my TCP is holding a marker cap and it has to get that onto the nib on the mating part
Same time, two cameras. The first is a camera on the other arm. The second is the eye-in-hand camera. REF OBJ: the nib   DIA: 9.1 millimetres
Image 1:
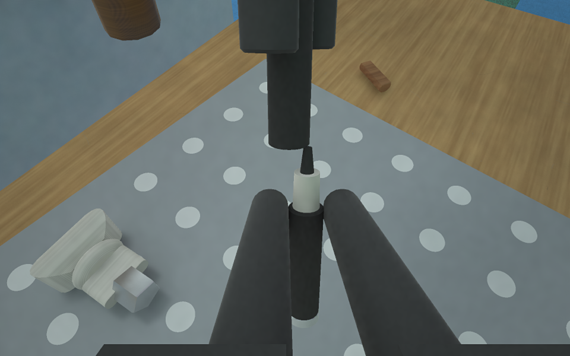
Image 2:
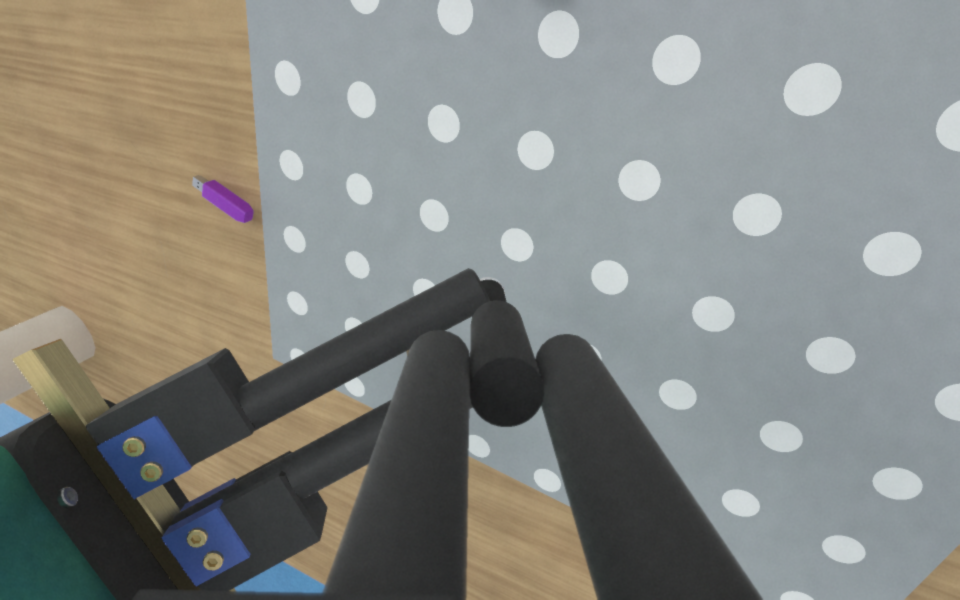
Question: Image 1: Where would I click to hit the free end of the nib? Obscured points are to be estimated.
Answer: (307, 147)
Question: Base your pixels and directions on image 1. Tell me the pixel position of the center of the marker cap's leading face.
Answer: (289, 143)
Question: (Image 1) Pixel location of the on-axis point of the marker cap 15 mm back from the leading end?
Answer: (289, 95)
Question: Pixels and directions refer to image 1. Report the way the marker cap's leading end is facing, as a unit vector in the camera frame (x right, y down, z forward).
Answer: [0.00, 0.92, 0.40]
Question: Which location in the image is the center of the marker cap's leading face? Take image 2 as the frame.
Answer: (496, 325)
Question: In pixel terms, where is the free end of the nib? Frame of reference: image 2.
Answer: (494, 350)
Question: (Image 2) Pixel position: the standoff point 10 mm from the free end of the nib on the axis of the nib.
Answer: (496, 363)
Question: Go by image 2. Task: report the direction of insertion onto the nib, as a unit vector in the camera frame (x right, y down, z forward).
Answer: [-0.01, -0.22, 0.97]
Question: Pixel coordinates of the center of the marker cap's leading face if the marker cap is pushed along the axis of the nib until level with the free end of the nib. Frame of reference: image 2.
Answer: (496, 325)
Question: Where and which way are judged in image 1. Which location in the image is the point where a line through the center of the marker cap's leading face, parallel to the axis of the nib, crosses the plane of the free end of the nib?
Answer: (289, 144)
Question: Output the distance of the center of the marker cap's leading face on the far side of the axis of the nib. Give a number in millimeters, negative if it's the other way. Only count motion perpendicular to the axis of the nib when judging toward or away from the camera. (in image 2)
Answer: -6.5
